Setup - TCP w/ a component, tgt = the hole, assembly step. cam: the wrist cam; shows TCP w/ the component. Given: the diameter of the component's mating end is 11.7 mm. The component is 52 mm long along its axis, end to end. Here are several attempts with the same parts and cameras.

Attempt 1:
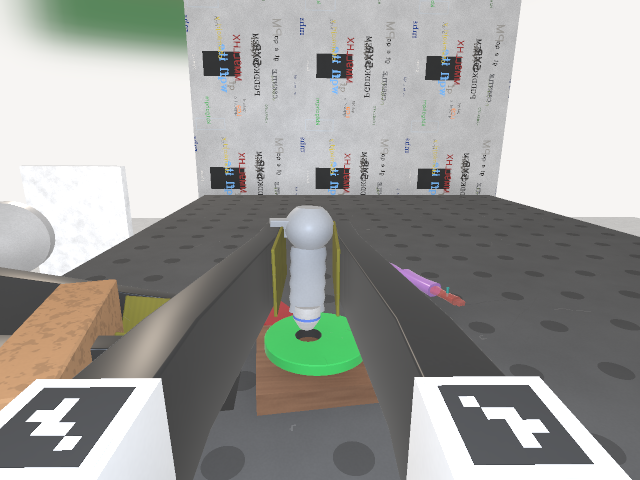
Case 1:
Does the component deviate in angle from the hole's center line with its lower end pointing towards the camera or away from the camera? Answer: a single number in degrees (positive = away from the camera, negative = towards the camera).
-2
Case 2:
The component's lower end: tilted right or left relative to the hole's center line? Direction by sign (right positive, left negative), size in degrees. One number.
-1
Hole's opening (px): (308, 334)

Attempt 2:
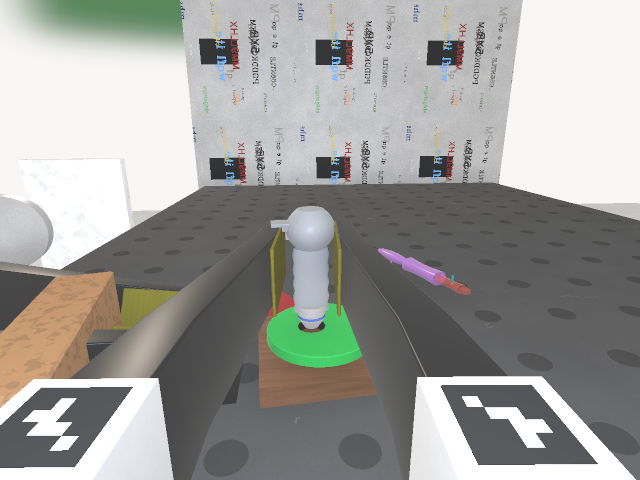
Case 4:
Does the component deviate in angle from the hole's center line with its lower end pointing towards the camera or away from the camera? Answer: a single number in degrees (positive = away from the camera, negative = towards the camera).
0
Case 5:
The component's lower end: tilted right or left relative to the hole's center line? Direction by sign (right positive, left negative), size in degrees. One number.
0
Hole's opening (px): (311, 325)

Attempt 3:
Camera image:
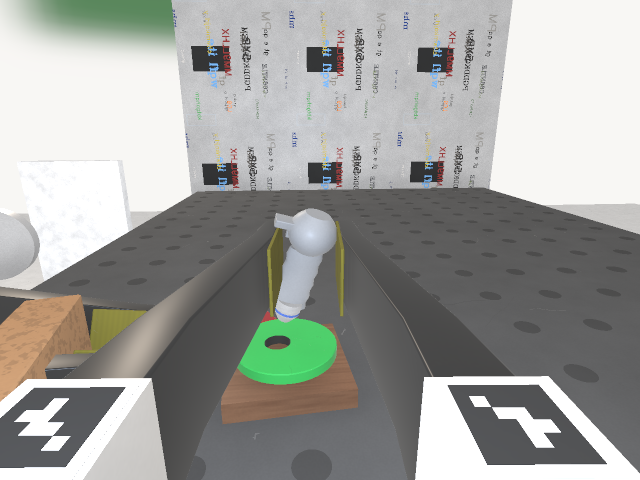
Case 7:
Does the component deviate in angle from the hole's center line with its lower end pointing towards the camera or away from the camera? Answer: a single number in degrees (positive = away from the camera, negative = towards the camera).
10
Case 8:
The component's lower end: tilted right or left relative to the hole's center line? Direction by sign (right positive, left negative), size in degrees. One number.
-17
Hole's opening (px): (277, 342)

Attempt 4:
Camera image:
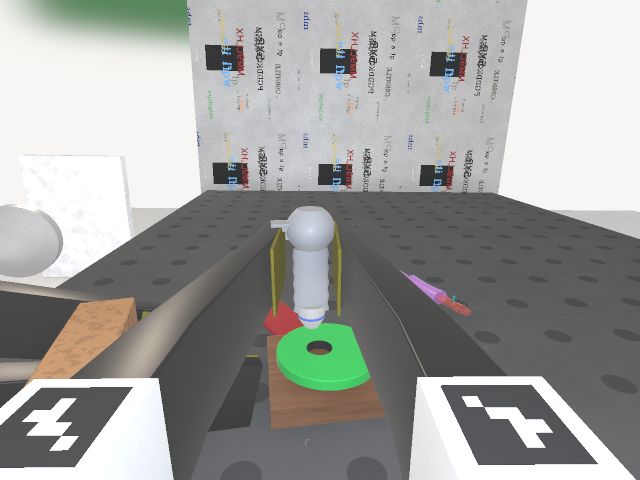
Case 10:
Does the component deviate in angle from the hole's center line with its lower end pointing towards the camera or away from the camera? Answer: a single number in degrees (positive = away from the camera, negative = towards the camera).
0
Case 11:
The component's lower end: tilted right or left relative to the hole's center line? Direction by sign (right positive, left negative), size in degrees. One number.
1
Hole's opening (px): (319, 347)

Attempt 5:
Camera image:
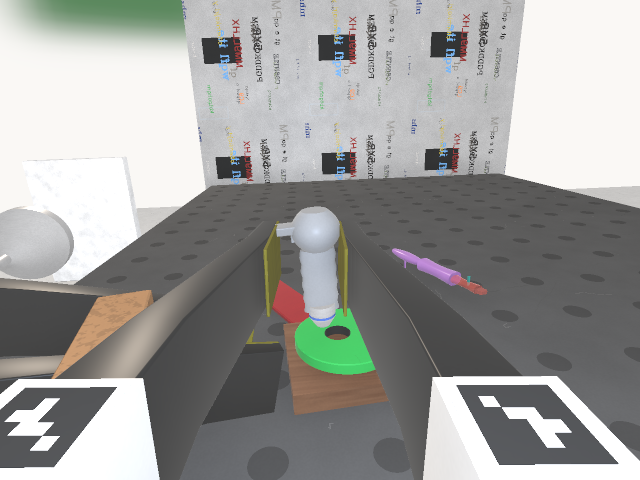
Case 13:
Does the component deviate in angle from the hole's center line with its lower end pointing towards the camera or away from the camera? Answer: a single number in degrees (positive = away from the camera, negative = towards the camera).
2
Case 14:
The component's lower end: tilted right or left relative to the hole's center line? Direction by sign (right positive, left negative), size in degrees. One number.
2
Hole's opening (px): (337, 332)

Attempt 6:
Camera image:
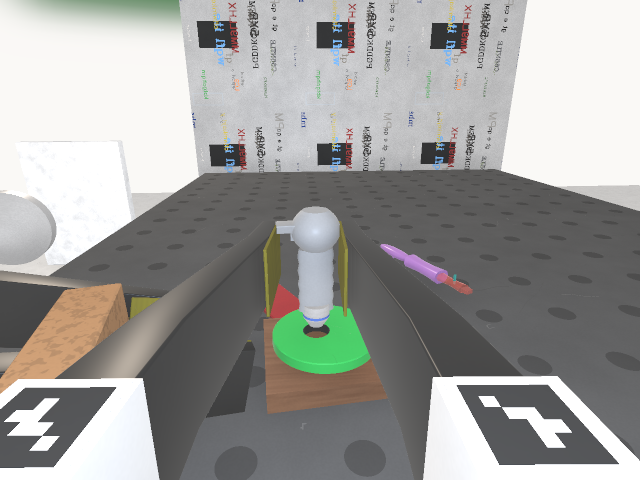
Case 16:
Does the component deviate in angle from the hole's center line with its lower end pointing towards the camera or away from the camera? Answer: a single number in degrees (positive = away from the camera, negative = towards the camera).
0
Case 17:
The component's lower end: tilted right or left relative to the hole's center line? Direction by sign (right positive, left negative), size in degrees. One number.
0
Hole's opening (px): (316, 330)

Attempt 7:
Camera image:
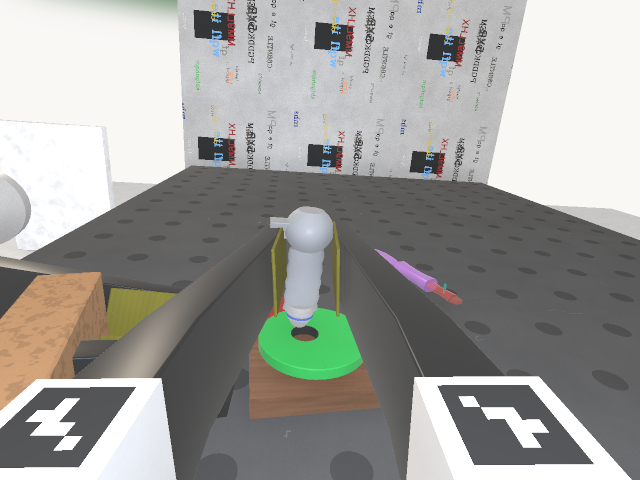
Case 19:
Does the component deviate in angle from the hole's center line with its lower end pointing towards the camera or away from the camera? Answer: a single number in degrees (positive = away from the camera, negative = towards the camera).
0
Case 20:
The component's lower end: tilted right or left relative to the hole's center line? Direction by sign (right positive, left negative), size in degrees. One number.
-3
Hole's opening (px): (304, 333)

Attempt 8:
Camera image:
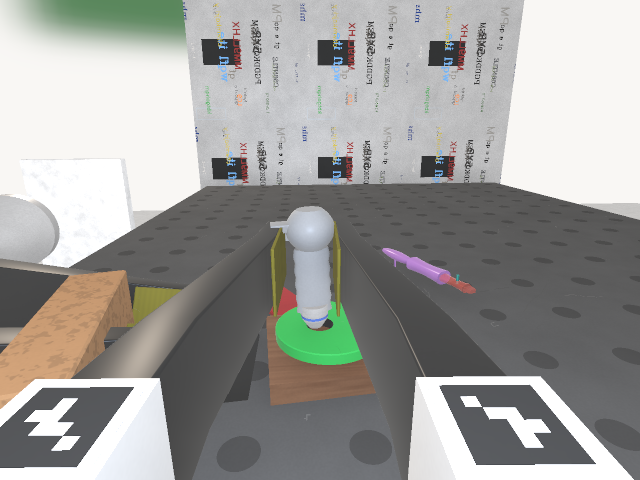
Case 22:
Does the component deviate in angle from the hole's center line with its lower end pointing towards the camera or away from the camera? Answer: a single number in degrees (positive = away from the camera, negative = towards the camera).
1
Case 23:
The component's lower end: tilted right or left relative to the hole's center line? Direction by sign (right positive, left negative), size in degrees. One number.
2
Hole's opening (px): (319, 324)
